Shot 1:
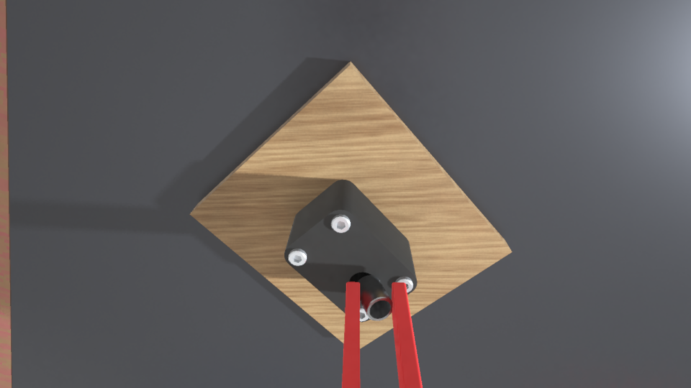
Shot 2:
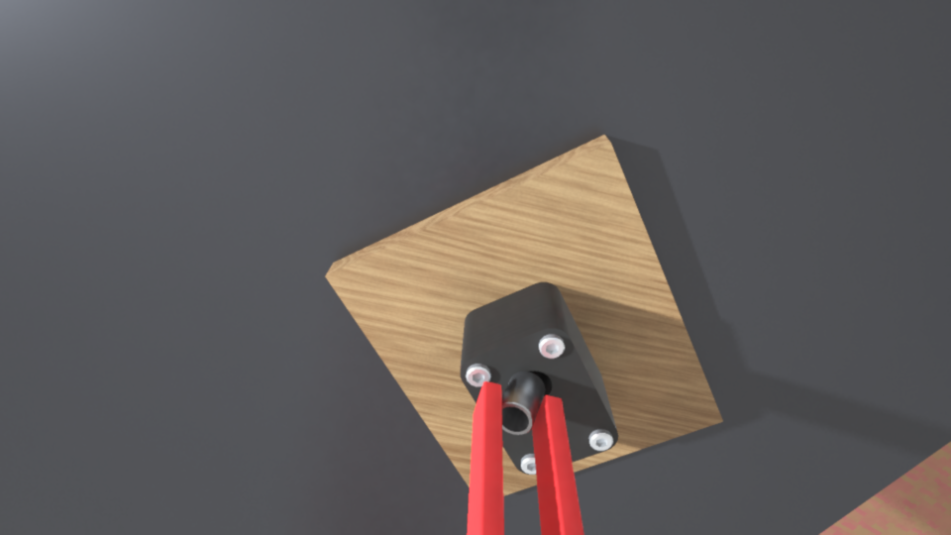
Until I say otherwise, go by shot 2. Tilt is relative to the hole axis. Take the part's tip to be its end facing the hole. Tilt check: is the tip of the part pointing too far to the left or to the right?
right
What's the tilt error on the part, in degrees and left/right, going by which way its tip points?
16° right
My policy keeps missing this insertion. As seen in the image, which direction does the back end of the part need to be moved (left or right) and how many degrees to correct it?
Right, 16 degrees
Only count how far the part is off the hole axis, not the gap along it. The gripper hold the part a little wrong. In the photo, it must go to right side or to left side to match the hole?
Right side
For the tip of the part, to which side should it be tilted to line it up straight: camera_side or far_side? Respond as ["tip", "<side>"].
["tip", "camera_side"]
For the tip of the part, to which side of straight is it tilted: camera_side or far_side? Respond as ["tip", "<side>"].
["tip", "far_side"]
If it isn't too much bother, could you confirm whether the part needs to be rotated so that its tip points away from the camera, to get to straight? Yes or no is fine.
No
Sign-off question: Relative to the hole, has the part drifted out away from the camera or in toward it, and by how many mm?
In toward the camera, 1.1 mm
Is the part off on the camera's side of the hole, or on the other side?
the camera's side
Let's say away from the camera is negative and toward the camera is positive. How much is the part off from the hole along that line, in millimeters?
+1.1 mm
